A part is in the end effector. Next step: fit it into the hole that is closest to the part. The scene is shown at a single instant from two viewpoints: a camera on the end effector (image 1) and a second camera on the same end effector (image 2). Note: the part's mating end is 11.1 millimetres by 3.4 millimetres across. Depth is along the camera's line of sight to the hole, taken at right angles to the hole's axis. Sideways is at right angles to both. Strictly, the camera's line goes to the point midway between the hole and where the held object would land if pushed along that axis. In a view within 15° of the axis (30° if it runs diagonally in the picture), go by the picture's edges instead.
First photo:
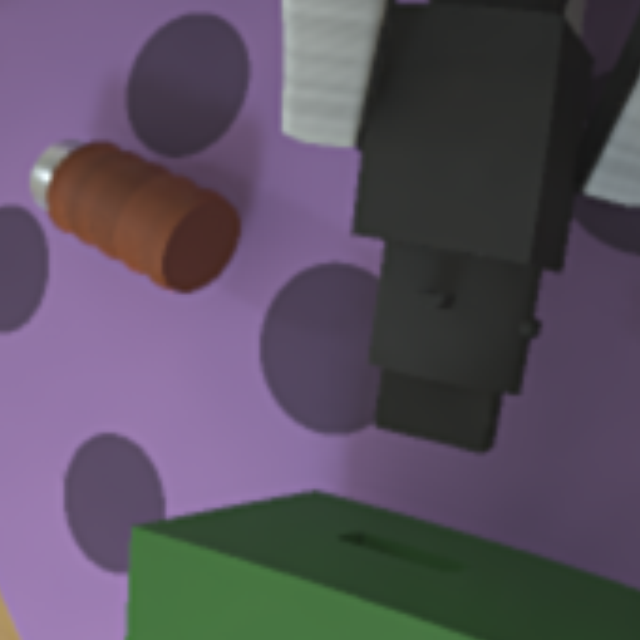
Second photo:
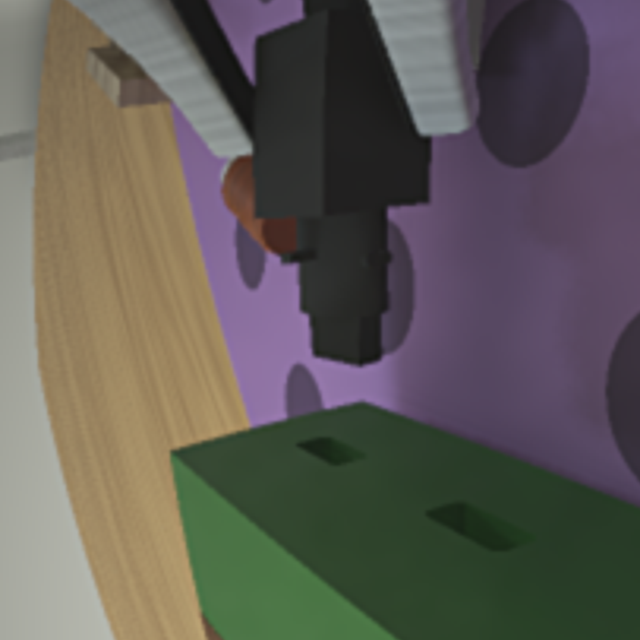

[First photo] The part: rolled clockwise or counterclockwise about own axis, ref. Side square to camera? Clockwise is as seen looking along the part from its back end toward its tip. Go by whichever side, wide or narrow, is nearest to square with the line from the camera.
clockwise

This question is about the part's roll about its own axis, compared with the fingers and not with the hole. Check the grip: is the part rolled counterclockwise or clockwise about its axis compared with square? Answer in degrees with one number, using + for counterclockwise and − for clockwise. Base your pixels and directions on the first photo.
-29

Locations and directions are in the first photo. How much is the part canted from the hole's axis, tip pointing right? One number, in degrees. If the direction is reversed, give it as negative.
-1

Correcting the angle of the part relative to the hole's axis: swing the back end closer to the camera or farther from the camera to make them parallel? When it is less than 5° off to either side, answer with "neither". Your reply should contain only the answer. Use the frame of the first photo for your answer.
neither

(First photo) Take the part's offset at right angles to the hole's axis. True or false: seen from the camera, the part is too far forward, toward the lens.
False

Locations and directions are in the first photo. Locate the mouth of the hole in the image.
[402, 551]

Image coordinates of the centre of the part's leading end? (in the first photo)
[432, 438]

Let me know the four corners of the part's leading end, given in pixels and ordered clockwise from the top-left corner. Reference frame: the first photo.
[374, 427], [386, 424], [491, 450], [481, 454]

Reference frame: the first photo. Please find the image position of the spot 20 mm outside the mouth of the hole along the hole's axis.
[435, 339]

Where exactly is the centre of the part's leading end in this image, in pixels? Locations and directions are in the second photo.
[346, 358]

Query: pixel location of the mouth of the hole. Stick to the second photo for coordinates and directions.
[330, 450]

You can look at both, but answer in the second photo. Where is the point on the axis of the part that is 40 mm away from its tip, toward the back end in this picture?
[344, 18]

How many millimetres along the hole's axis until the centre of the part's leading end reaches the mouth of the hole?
10.6 mm

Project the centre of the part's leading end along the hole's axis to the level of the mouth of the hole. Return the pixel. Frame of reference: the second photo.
[351, 443]

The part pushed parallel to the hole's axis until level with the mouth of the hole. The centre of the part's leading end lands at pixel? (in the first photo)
[415, 546]
